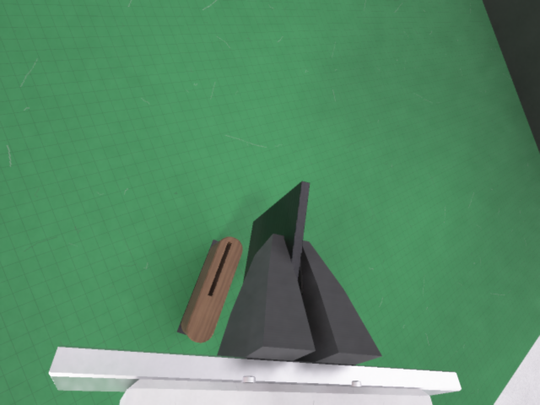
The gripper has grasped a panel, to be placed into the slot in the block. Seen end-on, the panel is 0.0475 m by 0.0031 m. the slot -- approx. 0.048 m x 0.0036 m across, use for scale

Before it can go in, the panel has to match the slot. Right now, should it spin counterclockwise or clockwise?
clockwise
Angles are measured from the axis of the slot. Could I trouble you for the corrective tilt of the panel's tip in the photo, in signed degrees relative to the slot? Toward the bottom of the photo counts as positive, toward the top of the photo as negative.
+3°
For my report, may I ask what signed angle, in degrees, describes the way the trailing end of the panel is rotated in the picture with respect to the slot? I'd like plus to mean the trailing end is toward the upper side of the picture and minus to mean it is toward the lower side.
-3°
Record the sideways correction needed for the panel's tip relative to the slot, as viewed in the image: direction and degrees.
Left, 7°
